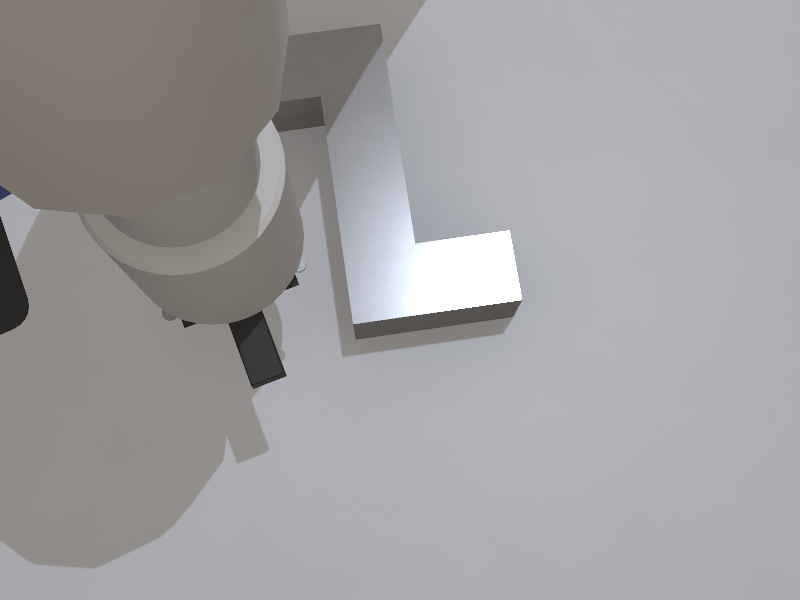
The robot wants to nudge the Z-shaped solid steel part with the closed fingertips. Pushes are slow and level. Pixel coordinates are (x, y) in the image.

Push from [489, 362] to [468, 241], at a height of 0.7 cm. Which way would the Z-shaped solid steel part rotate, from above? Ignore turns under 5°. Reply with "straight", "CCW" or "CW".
CCW
